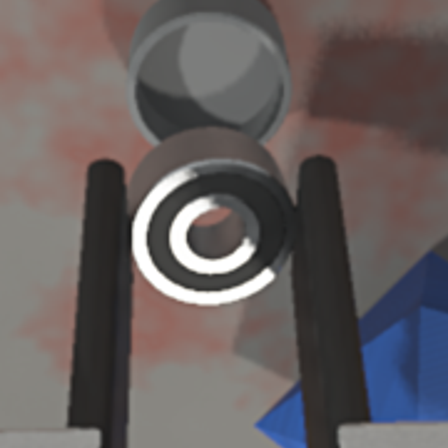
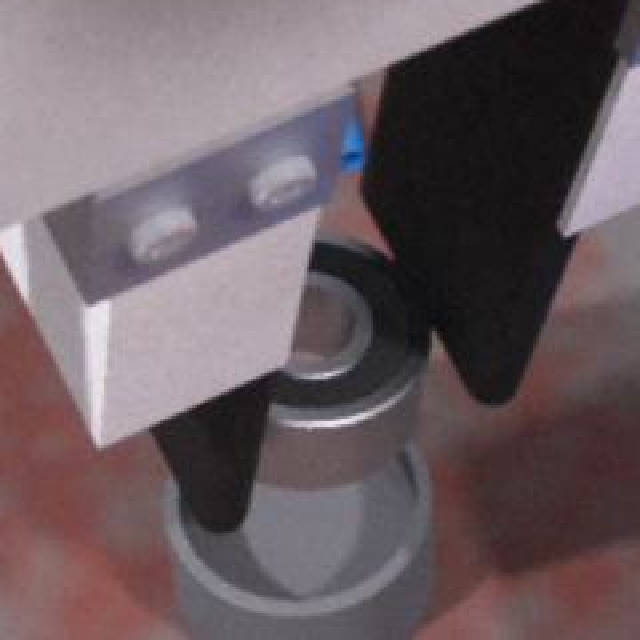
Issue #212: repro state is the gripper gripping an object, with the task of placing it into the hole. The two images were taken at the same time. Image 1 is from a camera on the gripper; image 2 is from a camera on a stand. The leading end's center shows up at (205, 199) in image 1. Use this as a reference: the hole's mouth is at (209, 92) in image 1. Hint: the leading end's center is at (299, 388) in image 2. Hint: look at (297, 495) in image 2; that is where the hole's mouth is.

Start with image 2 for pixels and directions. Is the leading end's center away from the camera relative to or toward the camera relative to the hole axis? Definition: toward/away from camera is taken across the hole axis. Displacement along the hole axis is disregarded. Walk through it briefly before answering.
Image 2: leading end at (299, 388), hole at (297, 495)
Image 1: leading end at (205, 199), hole at (209, 92)
Let g be the gap along the axis, d the offset away from image 2's camera, and s the offset to the right in image 2
s ≈ 0.9 mm
In image 2 it looks 8.8 mm out along the axis: 0.54 g + 0.84 d = 8.8
In image 1 it looks 13.7 mm out along the axis: 0.42 g - 0.82 d + 0.38 s = 13.7
Solving: g = 23.2 mm, d = -4.4 mm
=> Toward
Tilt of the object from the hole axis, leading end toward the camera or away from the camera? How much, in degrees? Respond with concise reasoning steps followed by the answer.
Leading end at (299, 388)
10 mm back along its center line: (308, 314)
If it were straight, that would be at (294, 319)
The difference has a component of 4.8 px away from the camera
At about 9.98 px/mm, that's 4.8 / 9.98 = 0.5 mm
Its back end leans asin(0.5 / 10) = 3° that way, so its leading end points toward the camera
=> 3° toward
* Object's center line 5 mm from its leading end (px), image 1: (211, 219)
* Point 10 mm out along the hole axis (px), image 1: (210, 123)
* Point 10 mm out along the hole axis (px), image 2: (292, 434)
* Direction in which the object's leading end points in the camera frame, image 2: [-0.07, 0.71, 0.70]
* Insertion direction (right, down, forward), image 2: [0.04, 0.67, 0.74]
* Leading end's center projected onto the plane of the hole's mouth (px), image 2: (311, 536)
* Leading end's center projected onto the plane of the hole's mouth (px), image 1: (203, 120)
